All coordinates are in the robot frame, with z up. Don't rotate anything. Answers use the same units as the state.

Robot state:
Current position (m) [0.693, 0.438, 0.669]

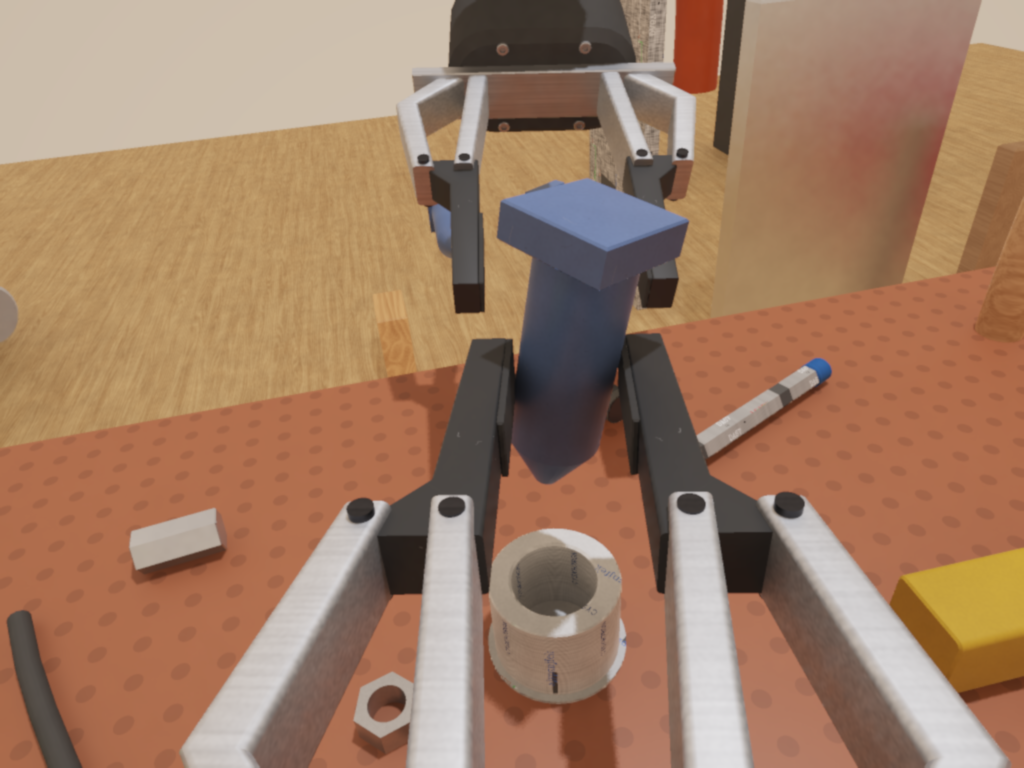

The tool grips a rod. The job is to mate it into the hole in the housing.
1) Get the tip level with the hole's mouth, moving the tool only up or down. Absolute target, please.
[0.693, 0.438, 0.640]

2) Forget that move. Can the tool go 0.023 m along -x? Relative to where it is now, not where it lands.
[-0.023, 0.000, 0.000]
